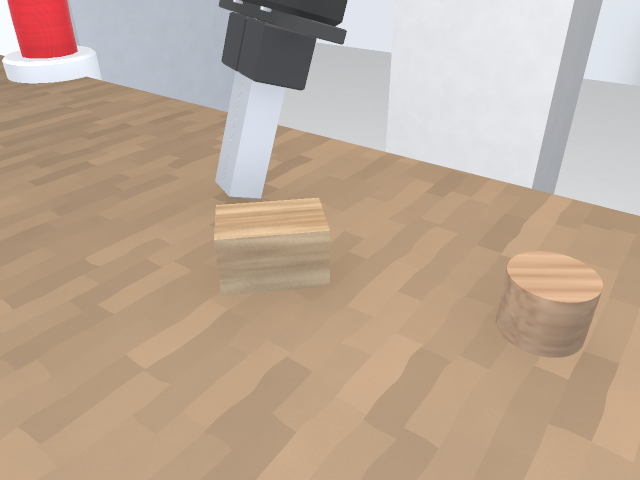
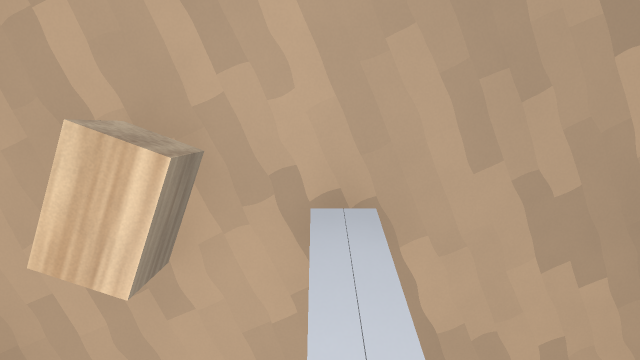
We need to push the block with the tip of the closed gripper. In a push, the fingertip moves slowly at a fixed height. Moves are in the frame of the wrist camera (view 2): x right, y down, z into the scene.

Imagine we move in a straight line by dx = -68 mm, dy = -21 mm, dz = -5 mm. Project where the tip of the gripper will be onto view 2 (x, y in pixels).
[140, 169]

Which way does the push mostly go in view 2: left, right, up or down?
left

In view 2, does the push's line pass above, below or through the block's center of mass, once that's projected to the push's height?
Above it

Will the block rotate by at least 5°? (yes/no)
yes
